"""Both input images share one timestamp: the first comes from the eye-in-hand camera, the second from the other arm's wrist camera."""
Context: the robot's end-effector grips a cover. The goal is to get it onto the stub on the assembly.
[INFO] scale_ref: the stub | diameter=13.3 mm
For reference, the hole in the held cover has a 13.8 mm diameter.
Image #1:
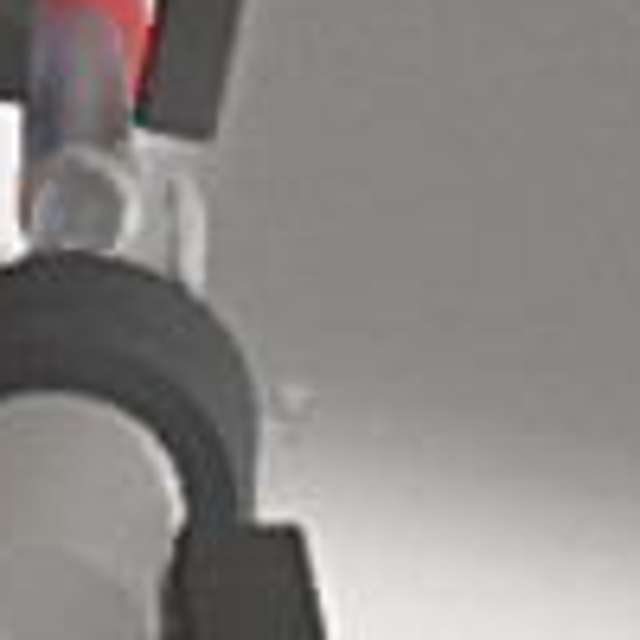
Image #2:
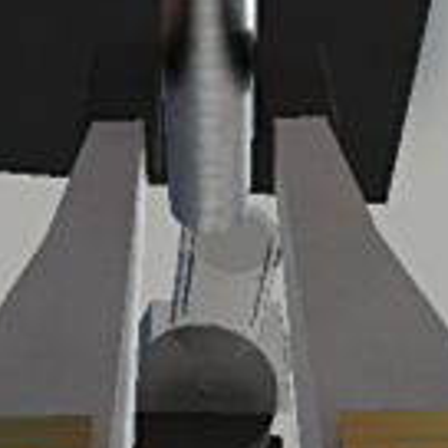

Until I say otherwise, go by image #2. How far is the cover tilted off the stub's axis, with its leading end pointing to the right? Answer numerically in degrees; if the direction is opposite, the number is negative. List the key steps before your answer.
Leading end at (232, 240)
50 mm back along its center line: (204, 390)
If it were straight, that would be at (229, 394)
The difference has a component of 25.7 px to the left
At about 4.9 px/mm, that's 25.7 / 4.9 = 5.2 mm
Its back end leans asin(5.2 / 50) = 6° that way, so its leading end points to the right
Final answer: +6

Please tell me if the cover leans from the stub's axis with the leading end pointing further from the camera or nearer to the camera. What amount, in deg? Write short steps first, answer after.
Leading end at (232, 240)
50 mm back along its center line: (204, 390)
If it were straight, that would be at (229, 394)
The difference has a component of 3.4 px further from the camera
At about 4.33 px/mm, that's 3.4 / 4.33 = 0.8 mm
Its back end leans asin(0.8 / 50) = 1° that way, so its leading end points nearer to the camera
Final answer: 1° nearer

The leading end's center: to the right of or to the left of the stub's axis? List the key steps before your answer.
Leading end at (232, 240), stub at (209, 208)
Gap along the axis ≈ 6.1 mm
Pushed straight on, it lands at (232, 216)
Its miss has a component of 23.7 px to the right
Scale that way ≈ 5.99 px/mm
Offset = 23.7 / 5.99 = 4.0 mm
Final answer: Right
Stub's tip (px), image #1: (78, 215)
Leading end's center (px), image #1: (120, 225)
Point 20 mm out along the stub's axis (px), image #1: (81, 285)
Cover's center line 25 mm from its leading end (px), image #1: (99, 317)
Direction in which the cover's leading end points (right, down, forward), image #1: [0.12, -0.56, 0.82]
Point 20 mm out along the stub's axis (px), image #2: (209, 280)
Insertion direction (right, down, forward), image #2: [-0.01, -0.70, -0.71]
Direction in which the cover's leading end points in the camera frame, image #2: [0.10, -0.69, -0.72]
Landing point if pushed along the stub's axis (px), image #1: (118, 205)
